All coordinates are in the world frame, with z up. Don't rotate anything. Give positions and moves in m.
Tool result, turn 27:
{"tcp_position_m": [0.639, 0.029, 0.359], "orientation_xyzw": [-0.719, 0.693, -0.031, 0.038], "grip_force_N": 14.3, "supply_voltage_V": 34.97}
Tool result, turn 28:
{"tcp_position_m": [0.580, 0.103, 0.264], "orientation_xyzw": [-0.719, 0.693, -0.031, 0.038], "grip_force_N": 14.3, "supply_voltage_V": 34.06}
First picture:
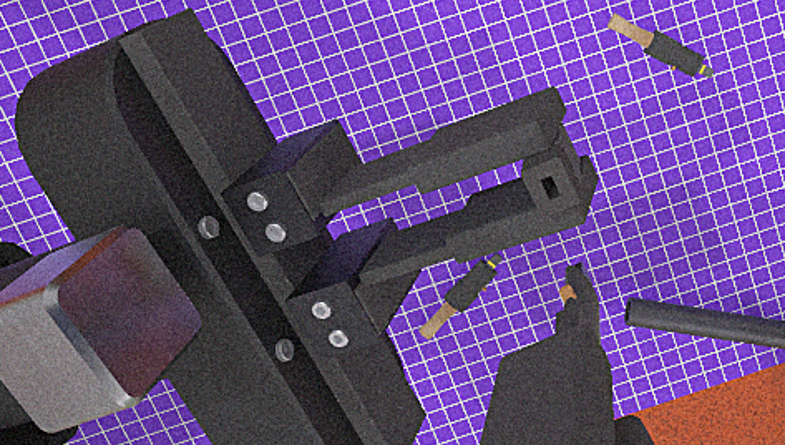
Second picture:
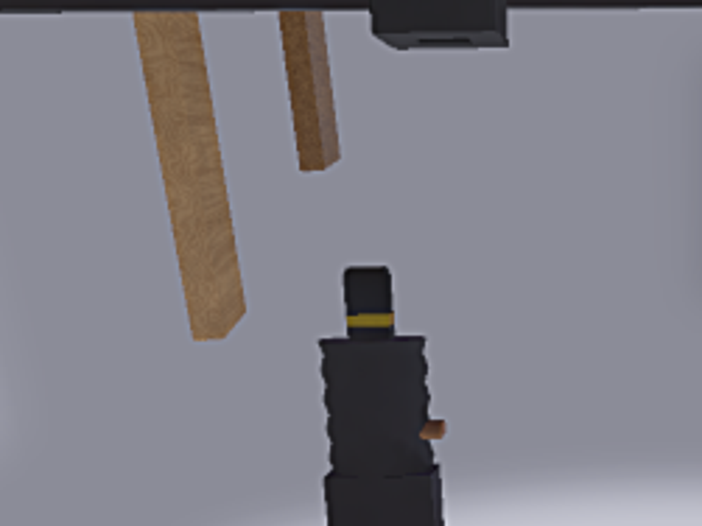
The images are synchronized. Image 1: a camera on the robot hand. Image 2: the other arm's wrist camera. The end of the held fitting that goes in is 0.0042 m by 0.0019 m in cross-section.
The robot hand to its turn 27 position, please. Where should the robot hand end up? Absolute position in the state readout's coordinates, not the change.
[0.639, 0.029, 0.359]
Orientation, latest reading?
[-0.719, 0.693, -0.031, 0.038]
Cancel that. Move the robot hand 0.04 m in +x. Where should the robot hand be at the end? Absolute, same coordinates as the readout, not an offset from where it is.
[0.620, 0.103, 0.264]
